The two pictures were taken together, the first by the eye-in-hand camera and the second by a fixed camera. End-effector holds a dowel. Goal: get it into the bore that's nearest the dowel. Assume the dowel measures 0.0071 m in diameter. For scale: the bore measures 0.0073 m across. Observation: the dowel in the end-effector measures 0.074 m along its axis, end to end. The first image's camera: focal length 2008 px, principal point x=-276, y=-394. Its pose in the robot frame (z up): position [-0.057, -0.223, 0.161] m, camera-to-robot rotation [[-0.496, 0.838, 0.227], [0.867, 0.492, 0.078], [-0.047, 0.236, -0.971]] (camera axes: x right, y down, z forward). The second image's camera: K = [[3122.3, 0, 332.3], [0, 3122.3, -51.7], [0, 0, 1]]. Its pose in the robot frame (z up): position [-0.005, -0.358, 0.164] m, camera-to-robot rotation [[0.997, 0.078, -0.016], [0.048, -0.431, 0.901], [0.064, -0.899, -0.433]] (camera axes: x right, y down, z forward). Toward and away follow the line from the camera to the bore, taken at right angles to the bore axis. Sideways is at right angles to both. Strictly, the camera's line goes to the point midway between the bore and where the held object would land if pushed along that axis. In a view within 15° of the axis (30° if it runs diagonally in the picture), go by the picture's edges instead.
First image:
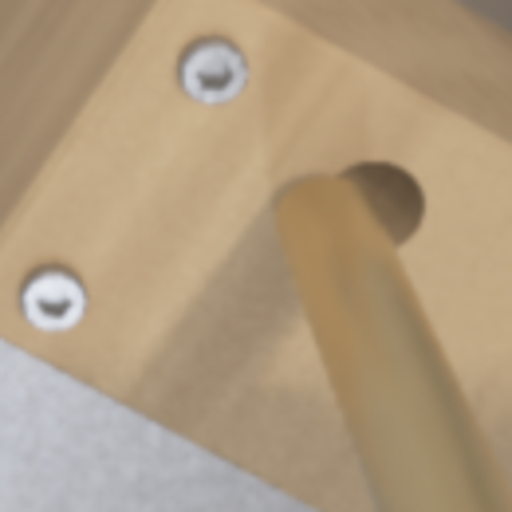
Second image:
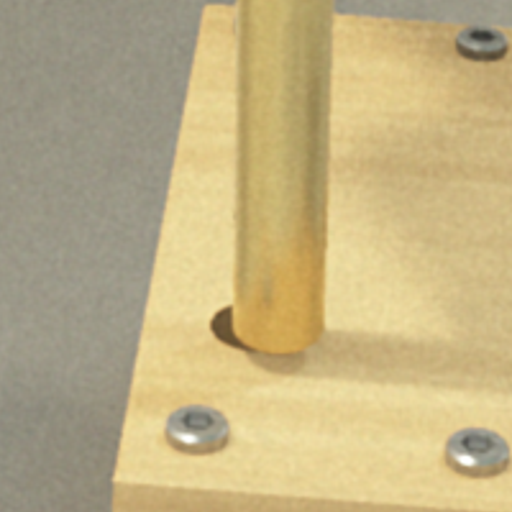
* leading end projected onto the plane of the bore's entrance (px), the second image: x=277, y=350
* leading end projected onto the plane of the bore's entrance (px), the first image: x=319, y=207
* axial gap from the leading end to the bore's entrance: 0.0017 m
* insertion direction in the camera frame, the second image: [-0.06, 0.90, 0.43]
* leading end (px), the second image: x=278, y=332
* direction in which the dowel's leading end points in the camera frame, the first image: [0.10, -0.16, 0.98]
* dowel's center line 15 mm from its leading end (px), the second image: x=281, y=171

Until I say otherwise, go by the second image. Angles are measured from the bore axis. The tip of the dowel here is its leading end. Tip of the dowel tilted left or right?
Right

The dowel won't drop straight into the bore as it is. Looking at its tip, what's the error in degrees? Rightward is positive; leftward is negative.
+2.2°

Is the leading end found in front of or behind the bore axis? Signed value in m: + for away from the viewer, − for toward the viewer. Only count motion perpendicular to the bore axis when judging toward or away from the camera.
-0.0032
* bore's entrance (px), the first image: x=372, y=207
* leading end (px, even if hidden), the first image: x=325, y=219

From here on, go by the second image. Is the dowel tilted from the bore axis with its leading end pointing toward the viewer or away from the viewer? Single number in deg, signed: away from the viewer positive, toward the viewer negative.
4.7

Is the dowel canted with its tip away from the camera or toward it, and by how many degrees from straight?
Tip away from the camera, 4.7°
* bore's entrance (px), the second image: x=256, y=326
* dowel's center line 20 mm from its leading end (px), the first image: x=389, y=374

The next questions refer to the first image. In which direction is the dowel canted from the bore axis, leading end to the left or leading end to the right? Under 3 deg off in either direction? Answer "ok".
ok
